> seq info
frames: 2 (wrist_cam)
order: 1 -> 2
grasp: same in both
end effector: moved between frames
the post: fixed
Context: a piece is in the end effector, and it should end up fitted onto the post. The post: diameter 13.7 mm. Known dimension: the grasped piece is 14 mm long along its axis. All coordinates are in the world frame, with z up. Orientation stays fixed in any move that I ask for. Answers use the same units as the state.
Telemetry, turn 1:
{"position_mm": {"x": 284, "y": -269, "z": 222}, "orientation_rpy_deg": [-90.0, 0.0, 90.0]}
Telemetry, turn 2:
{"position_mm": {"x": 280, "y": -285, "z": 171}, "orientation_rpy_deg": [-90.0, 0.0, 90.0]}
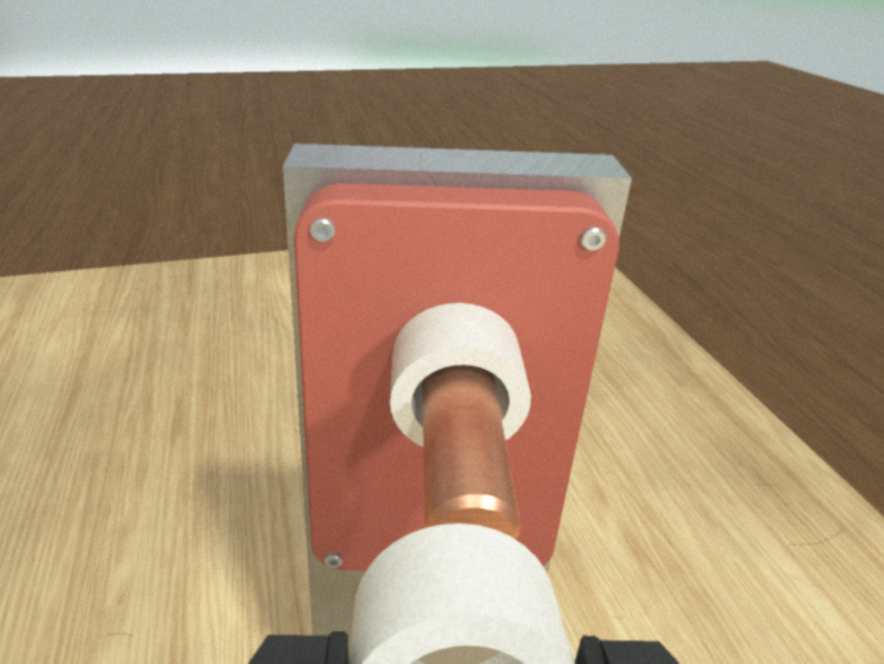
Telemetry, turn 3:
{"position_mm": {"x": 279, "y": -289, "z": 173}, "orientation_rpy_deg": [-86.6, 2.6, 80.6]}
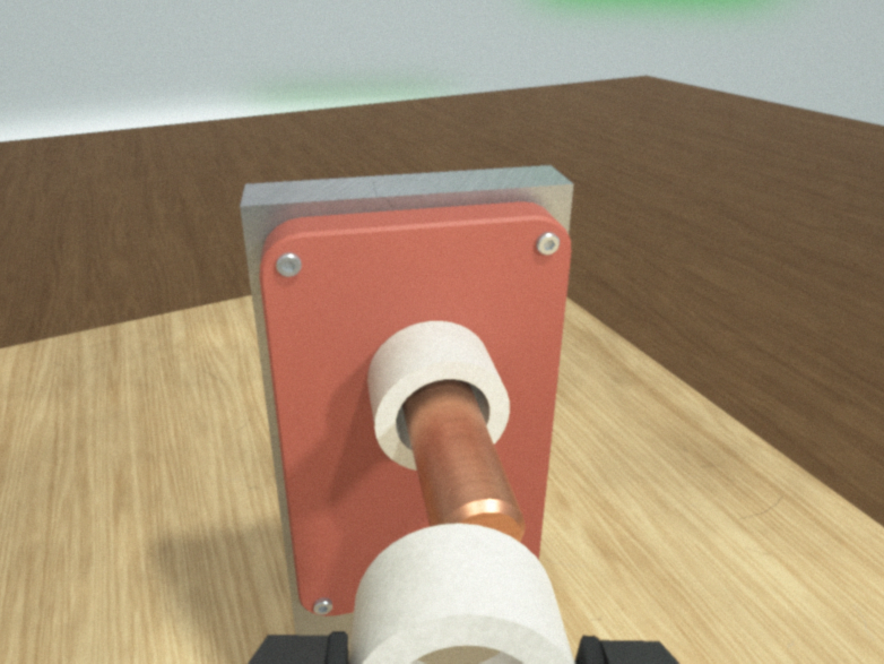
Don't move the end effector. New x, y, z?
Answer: {"x": 279, "y": -289, "z": 173}
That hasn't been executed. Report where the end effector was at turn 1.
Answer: {"x": 284, "y": -269, "z": 222}
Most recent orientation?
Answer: [-86.6, 2.6, 80.6]
